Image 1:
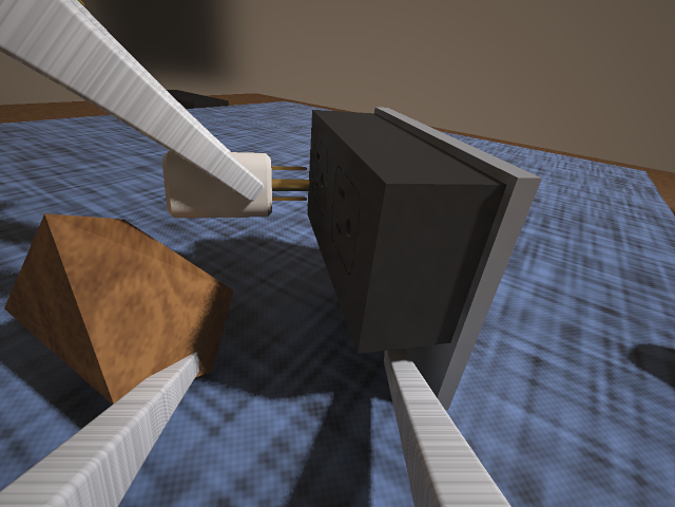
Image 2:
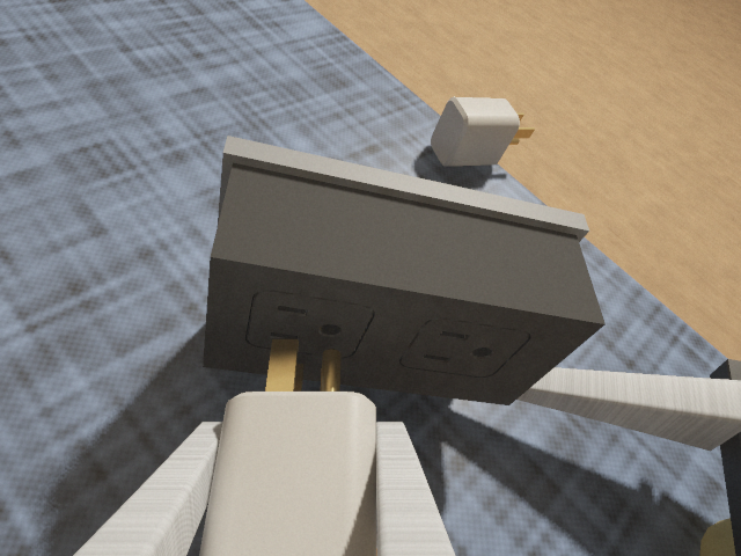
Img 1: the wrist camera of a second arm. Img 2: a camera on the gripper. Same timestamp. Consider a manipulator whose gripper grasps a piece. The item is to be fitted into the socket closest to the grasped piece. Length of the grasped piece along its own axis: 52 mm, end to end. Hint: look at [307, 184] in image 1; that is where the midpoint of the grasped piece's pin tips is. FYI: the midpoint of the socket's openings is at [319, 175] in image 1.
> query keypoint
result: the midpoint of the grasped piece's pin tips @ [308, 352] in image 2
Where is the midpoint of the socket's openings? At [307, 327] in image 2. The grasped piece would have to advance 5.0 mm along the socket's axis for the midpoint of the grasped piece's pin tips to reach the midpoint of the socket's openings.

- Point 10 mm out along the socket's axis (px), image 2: [304, 362]
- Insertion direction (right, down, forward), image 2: [0.00, -0.79, 0.61]
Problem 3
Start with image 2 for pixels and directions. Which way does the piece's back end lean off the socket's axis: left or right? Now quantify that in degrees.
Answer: 0°
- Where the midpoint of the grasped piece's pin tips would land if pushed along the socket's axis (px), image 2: [310, 335]
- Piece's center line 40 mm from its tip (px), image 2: [295, 520]
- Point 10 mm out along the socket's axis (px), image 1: [295, 174]
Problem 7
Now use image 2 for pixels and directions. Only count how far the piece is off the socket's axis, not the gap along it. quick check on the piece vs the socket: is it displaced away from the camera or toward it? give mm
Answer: away from the camera, 3.8 mm
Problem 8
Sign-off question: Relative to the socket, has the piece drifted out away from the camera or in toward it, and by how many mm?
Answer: Out away from the camera, 3.8 mm
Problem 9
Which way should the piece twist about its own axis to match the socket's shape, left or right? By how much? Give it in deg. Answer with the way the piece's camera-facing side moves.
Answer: Right, 16°
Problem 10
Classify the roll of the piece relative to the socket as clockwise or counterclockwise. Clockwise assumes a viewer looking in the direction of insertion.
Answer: Counterclockwise
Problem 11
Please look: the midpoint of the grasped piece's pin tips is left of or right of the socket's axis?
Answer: Right
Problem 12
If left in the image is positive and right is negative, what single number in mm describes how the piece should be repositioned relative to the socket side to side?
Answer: +0.8 mm
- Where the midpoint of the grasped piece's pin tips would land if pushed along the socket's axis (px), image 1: [319, 184]
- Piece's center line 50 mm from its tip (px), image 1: [179, 183]
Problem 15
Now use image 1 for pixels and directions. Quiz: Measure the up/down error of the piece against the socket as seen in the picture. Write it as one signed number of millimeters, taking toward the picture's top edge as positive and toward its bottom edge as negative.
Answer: -3.9 mm
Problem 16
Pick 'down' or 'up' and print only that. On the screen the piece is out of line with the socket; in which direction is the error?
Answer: down
